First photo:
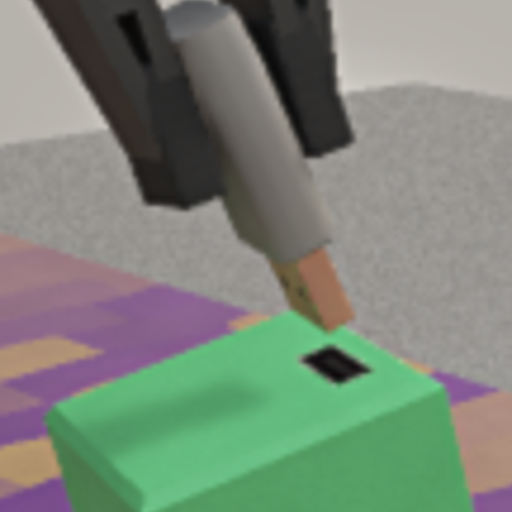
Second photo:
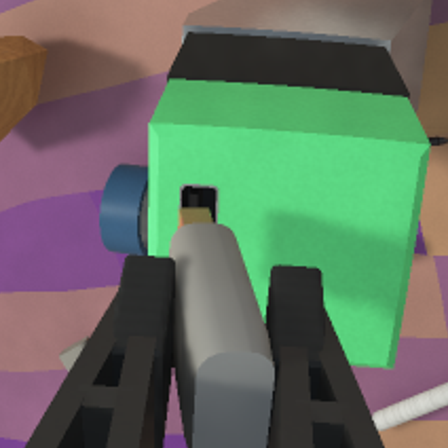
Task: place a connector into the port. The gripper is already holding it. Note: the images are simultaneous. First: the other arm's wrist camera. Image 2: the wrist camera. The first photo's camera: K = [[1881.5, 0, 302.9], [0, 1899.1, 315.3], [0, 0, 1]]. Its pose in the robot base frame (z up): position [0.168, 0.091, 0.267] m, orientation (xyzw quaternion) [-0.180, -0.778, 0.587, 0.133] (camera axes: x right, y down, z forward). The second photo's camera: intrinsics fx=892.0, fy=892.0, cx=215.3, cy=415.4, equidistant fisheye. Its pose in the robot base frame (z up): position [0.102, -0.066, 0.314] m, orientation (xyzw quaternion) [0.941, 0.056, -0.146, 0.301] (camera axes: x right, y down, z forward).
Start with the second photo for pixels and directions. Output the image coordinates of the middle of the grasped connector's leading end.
(192, 244)
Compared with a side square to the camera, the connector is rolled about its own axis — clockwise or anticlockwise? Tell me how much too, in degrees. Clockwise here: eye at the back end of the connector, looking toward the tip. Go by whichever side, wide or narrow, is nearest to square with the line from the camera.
Clockwise, 14°
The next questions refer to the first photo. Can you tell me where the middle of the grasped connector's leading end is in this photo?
(323, 314)
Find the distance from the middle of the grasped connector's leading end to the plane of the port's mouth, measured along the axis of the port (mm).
7.1 mm
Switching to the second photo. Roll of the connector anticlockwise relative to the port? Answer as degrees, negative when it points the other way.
-1
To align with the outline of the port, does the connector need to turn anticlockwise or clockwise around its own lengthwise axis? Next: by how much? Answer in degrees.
Anticlockwise, 1°
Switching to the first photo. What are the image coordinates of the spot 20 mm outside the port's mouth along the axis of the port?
(299, 224)
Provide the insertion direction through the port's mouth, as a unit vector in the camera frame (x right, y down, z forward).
[0.23, 0.90, 0.36]
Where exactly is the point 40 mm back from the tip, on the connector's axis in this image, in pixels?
(197, 42)
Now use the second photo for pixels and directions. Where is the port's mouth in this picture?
(198, 224)
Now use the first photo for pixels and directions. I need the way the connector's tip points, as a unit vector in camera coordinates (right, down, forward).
[0.39, 0.82, 0.42]
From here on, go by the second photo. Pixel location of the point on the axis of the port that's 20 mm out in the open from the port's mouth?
(186, 283)
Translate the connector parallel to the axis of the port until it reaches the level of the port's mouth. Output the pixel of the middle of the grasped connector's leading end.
(196, 225)
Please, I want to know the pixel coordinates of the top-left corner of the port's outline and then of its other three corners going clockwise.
(182, 185), (216, 187), (213, 262), (180, 260)
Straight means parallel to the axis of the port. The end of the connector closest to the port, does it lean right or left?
It leans left.
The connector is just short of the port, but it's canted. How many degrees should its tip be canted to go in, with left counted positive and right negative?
-10°
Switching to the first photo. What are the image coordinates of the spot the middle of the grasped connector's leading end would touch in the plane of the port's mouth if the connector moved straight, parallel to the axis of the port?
(335, 363)
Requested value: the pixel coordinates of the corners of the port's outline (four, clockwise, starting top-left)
(297, 358), (331, 344), (373, 370), (337, 385)
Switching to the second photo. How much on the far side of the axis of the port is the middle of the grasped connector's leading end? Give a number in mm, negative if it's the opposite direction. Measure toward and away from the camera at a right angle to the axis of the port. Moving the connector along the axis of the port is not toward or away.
0.1
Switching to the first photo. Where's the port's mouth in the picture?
(334, 364)
